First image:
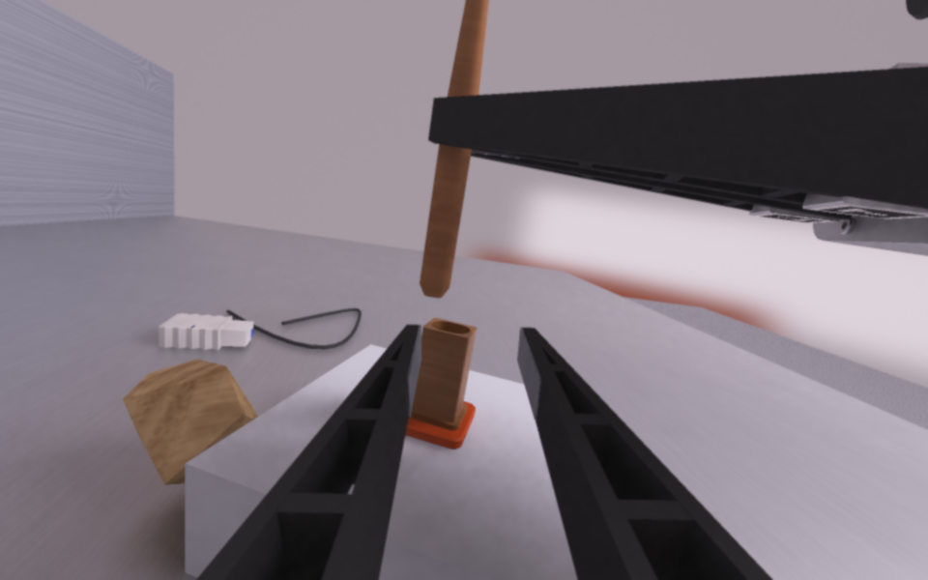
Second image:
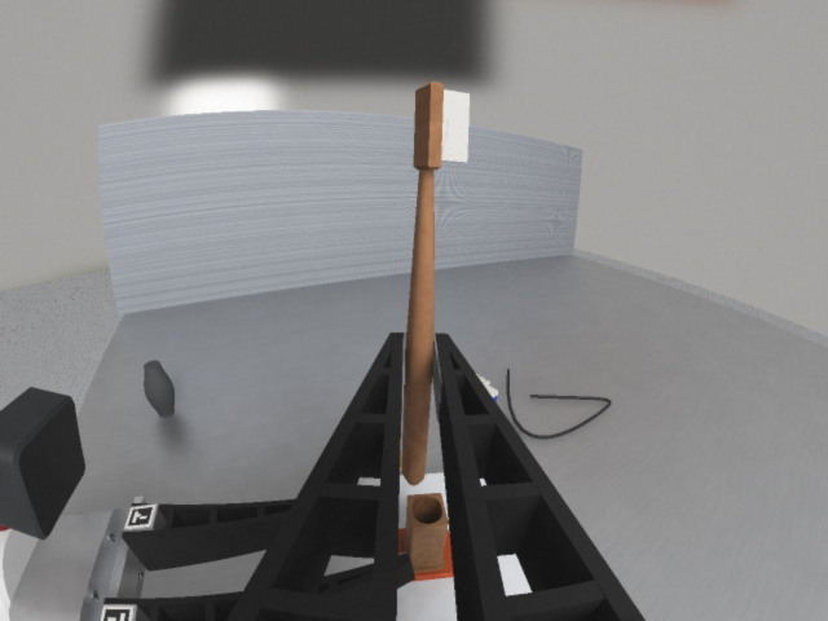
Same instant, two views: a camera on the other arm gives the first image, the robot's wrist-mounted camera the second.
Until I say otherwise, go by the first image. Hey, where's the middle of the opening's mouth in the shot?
(450, 327)
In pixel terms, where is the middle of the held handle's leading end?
(433, 295)
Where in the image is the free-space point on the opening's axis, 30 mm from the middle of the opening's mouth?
(463, 253)
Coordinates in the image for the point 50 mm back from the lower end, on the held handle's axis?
(453, 159)
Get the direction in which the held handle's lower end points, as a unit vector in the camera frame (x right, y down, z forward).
[-0.16, 0.96, 0.22]
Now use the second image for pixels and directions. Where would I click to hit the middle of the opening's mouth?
(427, 509)
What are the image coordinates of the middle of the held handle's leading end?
(412, 479)
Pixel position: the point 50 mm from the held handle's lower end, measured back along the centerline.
(417, 383)
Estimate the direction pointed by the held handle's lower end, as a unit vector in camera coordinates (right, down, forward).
[-0.03, 0.94, 0.34]
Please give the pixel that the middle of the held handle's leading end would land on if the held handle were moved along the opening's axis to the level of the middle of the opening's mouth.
(411, 497)
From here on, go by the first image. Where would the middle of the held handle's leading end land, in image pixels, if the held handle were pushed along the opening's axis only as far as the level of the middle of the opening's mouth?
(428, 326)
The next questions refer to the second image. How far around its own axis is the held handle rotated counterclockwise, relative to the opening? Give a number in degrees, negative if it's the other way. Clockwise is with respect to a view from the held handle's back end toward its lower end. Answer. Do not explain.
15
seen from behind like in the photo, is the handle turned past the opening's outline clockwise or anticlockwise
anticlockwise
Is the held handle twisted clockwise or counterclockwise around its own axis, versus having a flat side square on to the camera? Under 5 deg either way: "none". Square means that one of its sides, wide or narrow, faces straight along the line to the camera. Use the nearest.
Counterclockwise
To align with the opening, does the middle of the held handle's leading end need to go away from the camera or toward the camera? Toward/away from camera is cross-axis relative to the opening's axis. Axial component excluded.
Toward
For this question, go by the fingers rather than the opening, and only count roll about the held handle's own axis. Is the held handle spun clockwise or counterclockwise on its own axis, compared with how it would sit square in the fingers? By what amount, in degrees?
Counterclockwise, 21 deg
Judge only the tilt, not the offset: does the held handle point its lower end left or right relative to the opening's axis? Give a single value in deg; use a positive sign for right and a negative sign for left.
0
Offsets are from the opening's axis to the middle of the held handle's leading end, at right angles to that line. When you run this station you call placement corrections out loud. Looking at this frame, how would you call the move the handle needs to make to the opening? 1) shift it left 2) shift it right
2
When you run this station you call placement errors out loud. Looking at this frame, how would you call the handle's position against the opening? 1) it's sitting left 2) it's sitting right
1
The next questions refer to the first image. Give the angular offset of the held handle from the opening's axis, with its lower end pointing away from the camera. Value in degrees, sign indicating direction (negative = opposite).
0
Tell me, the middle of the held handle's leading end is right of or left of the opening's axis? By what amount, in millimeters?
Left, 9 mm
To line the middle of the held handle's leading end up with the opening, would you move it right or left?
Right
